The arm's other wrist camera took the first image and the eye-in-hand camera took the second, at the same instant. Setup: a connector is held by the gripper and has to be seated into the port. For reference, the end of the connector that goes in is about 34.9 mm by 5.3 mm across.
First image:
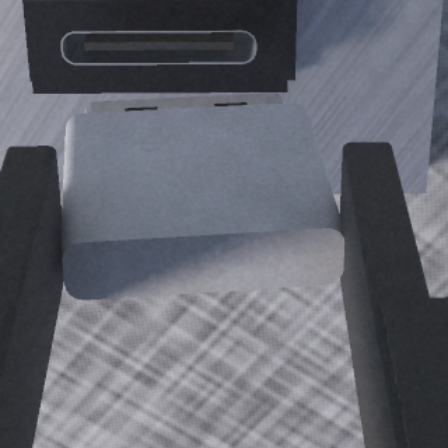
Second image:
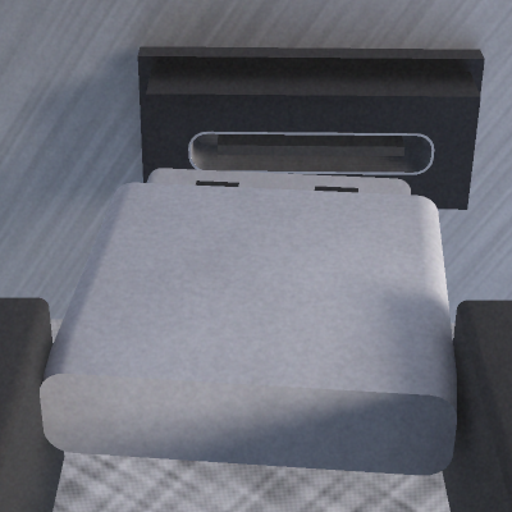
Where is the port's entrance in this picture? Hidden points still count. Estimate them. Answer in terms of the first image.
(158, 47)
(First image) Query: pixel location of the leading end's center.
(185, 110)
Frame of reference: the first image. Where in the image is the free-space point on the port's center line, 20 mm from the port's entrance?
(153, 95)
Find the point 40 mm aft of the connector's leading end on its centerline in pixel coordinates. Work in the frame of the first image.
(201, 235)
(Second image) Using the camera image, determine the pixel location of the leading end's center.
(278, 190)
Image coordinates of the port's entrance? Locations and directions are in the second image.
(311, 153)
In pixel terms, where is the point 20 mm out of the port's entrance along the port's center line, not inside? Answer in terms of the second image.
(317, 221)
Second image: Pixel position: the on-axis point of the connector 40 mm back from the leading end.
(251, 376)
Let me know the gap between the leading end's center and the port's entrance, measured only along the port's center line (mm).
18.2 mm
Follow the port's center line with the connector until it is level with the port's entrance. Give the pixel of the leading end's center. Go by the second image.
(276, 130)
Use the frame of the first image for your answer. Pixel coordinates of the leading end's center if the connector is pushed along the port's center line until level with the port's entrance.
(187, 65)
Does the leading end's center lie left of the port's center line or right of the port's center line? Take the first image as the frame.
right
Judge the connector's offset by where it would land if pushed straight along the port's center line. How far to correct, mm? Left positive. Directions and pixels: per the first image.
5.6 mm
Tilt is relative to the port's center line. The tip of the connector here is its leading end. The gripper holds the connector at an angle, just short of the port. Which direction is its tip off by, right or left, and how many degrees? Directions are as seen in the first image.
Left, 5 degrees
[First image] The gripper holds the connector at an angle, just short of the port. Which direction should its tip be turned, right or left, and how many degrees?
Right, 5 degrees
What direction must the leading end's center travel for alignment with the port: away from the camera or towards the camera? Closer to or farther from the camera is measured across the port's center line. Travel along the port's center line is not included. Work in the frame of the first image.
towards
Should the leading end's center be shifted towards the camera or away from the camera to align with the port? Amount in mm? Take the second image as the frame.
away, 4.2 mm
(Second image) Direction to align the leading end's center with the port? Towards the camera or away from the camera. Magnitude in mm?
away, 4.2 mm
